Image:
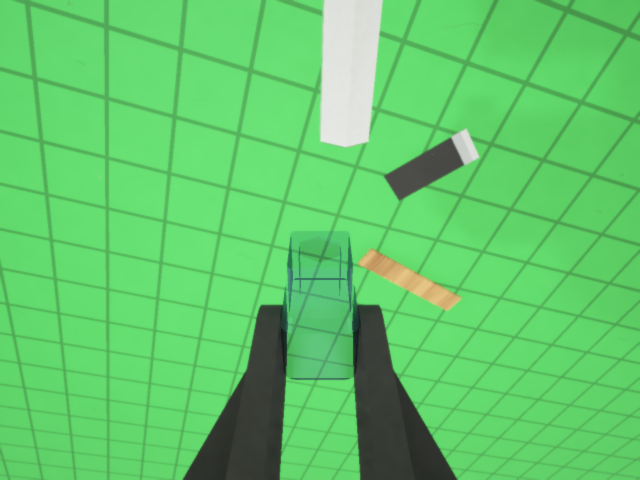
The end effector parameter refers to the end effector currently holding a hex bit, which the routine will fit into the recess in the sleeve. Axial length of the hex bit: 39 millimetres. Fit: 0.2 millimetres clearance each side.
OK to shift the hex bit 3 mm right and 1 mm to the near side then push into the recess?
Not yet. That move goes the wrong way. Swing the hex bit's back end 5° to the far side, pivoting on its tip. Roll it 2° clockwise, as seen from its back end. Move the hex bit 3 mm left and 1 mm to the near side. Then push it straight in.
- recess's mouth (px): [320, 248]
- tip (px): [343, 139]
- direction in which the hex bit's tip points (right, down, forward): [-0.02, 0.80, 0.60]
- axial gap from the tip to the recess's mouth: 17 mm
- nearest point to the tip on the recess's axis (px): [320, 140]
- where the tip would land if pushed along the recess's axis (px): [339, 246]
